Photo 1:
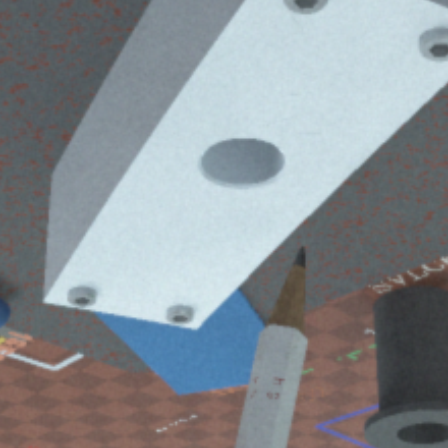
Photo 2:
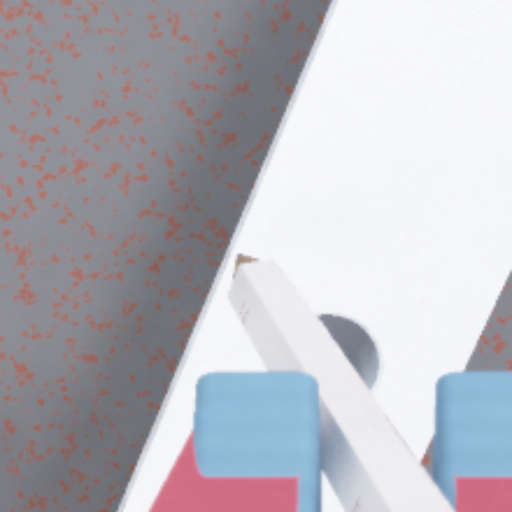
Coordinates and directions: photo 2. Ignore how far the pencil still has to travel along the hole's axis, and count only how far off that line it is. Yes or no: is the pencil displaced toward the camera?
Yes
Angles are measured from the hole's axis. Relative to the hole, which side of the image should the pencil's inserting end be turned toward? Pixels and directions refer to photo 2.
Right
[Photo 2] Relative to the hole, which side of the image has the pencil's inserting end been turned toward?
Left
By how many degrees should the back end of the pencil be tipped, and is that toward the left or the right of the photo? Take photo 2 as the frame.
12°, toward the left.
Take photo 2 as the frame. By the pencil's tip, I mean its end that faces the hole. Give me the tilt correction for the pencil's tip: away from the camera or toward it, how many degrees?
Toward the camera, 3°
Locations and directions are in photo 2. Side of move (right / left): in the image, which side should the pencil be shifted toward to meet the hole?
Right
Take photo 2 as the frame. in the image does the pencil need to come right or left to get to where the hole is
right
